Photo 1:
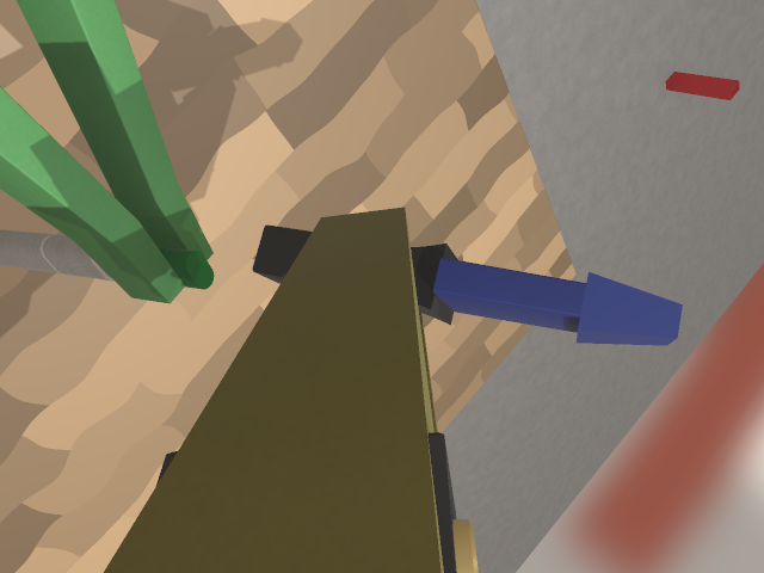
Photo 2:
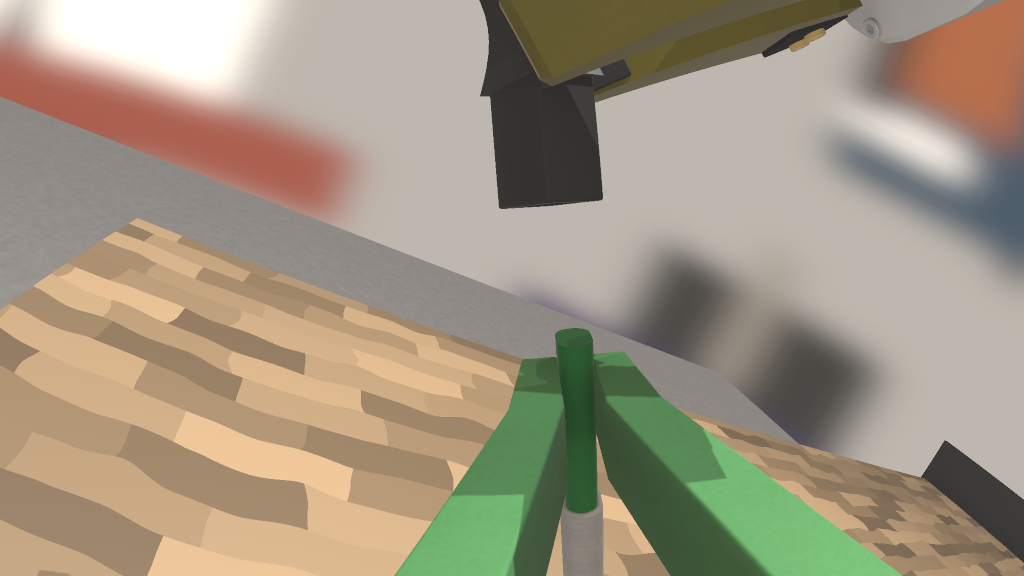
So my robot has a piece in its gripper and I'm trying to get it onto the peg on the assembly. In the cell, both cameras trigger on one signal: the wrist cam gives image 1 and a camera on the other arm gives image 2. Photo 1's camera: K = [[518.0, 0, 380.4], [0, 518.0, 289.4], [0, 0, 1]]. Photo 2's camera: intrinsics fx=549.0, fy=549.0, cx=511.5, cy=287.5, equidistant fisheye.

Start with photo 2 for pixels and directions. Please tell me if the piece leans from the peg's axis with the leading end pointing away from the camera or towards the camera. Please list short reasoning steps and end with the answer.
If it were straight, the piece would be seen about 86° from end-on
It's seen about 92° from end-on
Its back end leans 92 - 86 = 6° away from the camera, so its leading end points towards the camera
Final answer: towards

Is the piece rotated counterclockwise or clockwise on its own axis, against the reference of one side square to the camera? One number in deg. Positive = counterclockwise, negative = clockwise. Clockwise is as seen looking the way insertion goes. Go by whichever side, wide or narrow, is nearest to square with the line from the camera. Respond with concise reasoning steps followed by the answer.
Across its leading end, its midline runs from (520, 206) to (576, 203)
Square to the camera, that would run from (516, 207) to (582, 202)
So it's rolled about 34° counterclockwise
Final answer: 34

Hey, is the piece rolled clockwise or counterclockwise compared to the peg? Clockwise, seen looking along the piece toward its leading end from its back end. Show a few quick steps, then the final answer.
Across its leading end, its midline runs from (520, 206) to (576, 203)
Matched to the peg, that would run from (515, 207) to (582, 202)
So it's rolled about 31° counterclockwise
Final answer: counterclockwise

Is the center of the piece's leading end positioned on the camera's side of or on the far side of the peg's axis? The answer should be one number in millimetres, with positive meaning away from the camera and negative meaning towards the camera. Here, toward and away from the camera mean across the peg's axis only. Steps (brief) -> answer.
Photo 2: leading end at (549, 204), peg at (573, 337)
Photo 1: leading end at (276, 257), peg at (200, 270)
Let g be the gap along the axis, d the offset away from photo 2's camera, and s the offset to the right in photo 2
s ≈ -2.5 mm
In photo 2 it looks 20.7 mm out along the axis: 0.95 g + 0.31 d = 20.7
In photo 1 it looks -4.8 mm across the axis (down is positive): 0.71 d + 0.7 s = -4.8
Solving: g = 23.2 mm, d = -4.3 mm
Final answer: -4.3

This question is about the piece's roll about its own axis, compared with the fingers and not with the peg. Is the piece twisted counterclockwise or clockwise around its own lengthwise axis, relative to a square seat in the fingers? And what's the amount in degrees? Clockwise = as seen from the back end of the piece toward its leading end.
31° counterclockwise
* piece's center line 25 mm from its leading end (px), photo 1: (378, 274)
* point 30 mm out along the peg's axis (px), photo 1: (302, 281)
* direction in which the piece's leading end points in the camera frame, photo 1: [-0.91, -0.17, 0.37]
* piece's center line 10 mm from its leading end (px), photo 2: (544, 141)
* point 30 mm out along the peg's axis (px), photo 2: (561, 160)
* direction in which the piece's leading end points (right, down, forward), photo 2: [0.08, 0.99, 0.12]
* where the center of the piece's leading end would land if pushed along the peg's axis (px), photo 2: (559, 345)
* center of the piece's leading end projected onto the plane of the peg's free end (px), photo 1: (199, 250)
